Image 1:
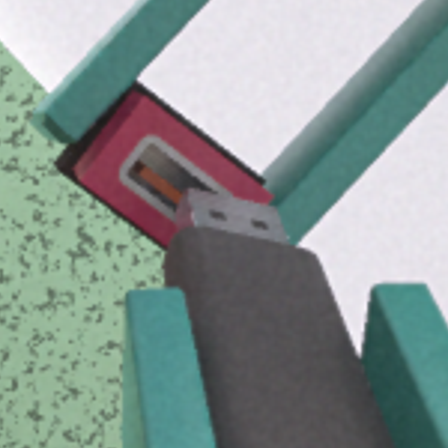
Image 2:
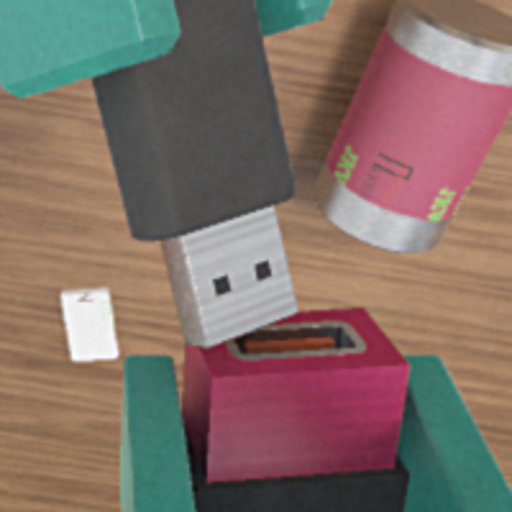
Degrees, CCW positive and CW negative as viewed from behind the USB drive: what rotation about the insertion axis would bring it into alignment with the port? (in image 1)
-23.2°
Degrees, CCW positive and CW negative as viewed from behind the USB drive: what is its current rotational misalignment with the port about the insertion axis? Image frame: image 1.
23.2°
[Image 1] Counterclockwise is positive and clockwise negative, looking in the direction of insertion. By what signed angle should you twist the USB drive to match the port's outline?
-23.2°
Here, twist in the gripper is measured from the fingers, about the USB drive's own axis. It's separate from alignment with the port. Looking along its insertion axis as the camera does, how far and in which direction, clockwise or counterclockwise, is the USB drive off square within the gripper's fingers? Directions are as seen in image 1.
It's 15.8° clockwise off square in the fingers.
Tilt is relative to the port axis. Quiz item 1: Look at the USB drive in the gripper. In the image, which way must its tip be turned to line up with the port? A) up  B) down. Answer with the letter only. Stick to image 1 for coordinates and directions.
B
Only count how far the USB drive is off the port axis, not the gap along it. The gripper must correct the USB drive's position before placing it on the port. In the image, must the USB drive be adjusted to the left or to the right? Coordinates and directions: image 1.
To the left
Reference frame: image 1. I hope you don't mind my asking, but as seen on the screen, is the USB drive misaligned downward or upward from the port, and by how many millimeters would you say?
Downward, 2.6 mm
